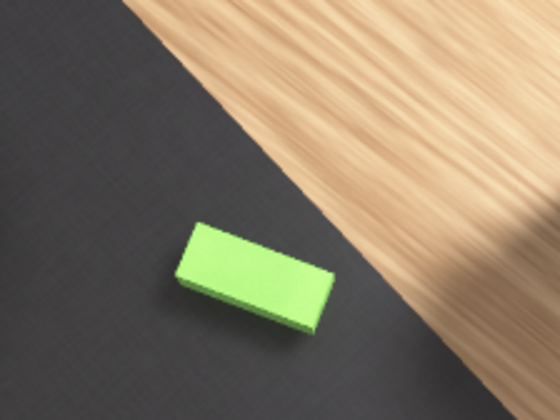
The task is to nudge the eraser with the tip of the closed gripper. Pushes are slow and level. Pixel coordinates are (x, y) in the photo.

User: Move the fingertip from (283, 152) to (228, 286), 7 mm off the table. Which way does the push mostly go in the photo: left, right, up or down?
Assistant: down

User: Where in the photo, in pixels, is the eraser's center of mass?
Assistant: (255, 279)

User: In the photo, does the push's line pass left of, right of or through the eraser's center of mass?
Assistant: Left of it

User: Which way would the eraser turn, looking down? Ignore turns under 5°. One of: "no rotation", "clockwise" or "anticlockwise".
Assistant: anticlockwise
